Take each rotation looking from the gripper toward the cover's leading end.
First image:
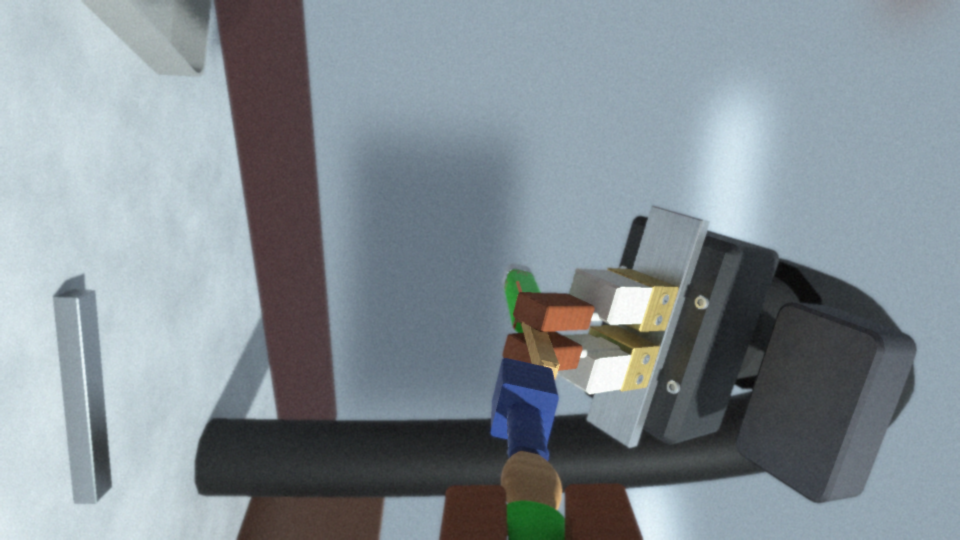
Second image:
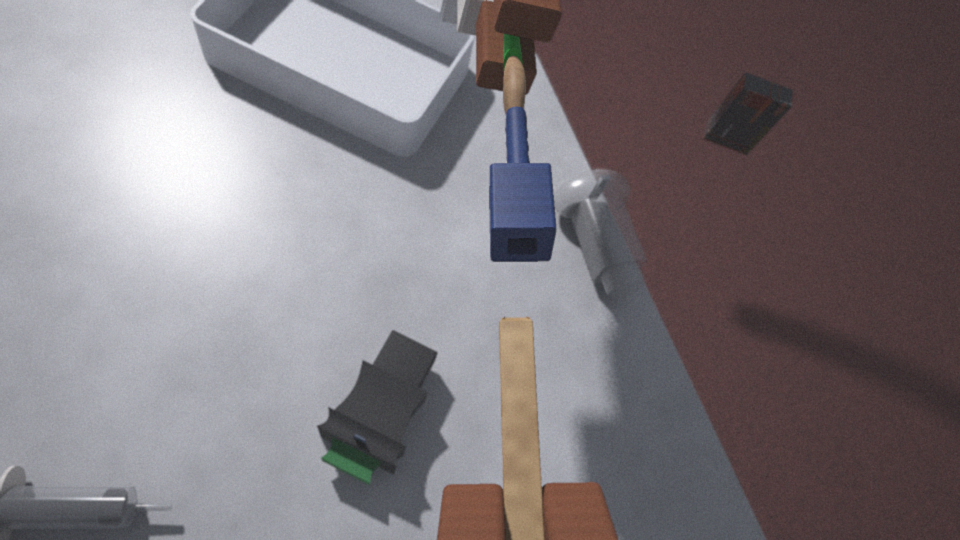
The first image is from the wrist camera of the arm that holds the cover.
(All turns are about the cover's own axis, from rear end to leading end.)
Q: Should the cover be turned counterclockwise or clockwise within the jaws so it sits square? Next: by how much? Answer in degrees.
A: 14.3° counterclockwise
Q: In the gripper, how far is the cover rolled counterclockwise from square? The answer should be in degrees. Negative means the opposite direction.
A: -14.3
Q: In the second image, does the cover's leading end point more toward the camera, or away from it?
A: toward
